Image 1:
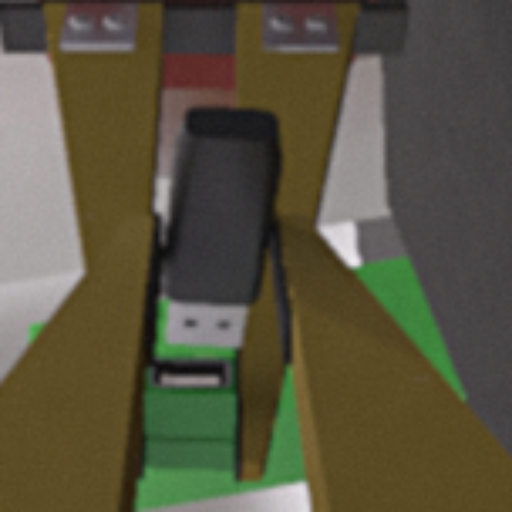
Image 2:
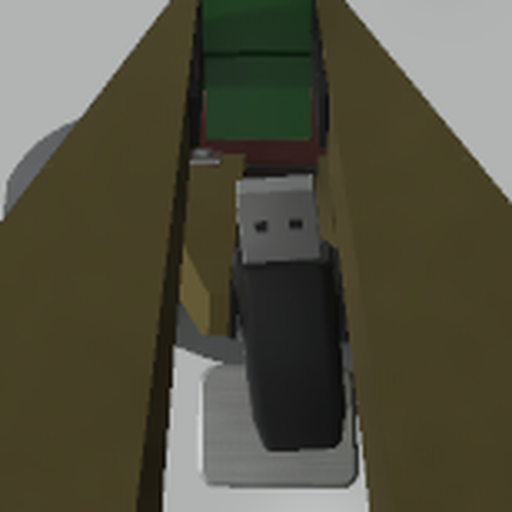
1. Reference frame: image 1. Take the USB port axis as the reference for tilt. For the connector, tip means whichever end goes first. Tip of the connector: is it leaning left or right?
Left.

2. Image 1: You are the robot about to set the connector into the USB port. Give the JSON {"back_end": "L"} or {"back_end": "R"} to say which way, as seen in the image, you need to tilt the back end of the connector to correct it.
{"back_end": "L"}

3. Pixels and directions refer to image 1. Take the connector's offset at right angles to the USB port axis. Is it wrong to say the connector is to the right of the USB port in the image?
No

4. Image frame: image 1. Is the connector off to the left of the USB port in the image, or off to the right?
It's off to the right.

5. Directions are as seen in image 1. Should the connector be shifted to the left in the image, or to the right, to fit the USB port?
It should be shifted to the left.
